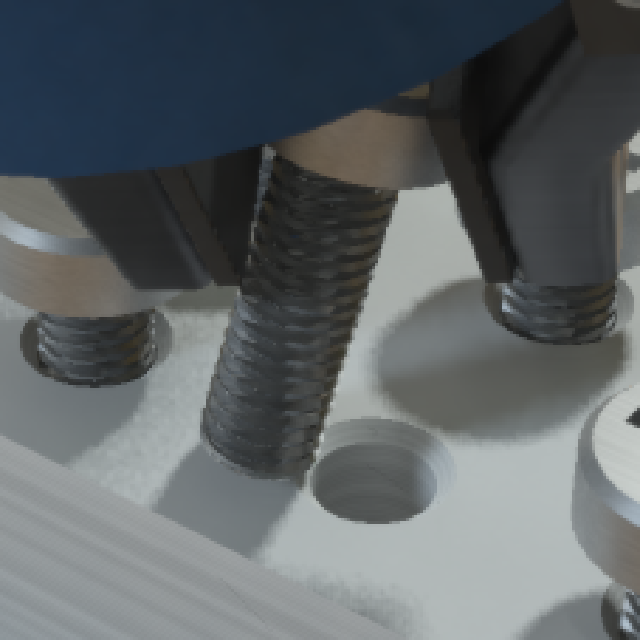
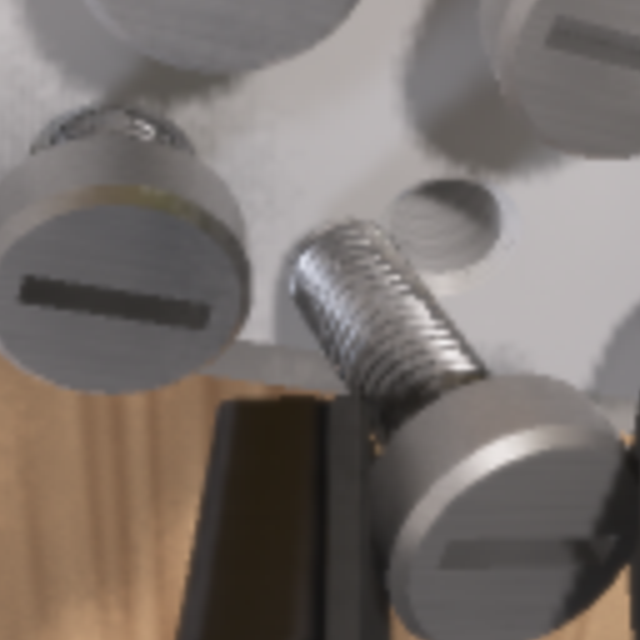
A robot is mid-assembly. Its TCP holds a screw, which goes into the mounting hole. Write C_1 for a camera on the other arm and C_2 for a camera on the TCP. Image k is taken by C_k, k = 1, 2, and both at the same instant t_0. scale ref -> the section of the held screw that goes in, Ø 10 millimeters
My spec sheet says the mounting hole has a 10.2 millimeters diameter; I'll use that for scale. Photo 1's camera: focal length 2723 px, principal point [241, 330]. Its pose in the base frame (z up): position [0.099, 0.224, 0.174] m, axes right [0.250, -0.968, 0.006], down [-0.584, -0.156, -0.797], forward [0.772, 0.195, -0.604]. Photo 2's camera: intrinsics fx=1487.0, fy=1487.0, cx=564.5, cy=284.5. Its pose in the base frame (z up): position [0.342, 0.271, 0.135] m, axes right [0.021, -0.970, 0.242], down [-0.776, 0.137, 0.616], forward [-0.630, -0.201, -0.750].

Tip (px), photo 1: [257, 444]
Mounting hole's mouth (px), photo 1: [374, 469]
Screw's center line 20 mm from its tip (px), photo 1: [317, 239]
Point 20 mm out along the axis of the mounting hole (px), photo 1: [383, 265]
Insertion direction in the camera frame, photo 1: [-0.01, 0.80, 0.60]
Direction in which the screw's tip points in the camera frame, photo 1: [-0.23, 0.80, 0.56]
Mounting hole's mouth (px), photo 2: [448, 237]
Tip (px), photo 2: [341, 267]
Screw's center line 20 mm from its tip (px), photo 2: [428, 398]
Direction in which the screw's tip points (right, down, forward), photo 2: [-0.44, -0.50, 0.75]
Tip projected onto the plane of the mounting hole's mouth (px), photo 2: [339, 258]
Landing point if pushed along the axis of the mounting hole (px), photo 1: [256, 456]
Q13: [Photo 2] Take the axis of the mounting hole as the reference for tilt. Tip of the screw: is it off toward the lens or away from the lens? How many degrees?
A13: Away from the lens, 3.4°
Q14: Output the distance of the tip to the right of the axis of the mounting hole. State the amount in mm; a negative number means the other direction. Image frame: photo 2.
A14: -9.5
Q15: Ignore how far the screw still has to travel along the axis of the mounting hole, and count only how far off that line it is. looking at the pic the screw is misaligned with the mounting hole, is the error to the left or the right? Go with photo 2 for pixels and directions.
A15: to the left
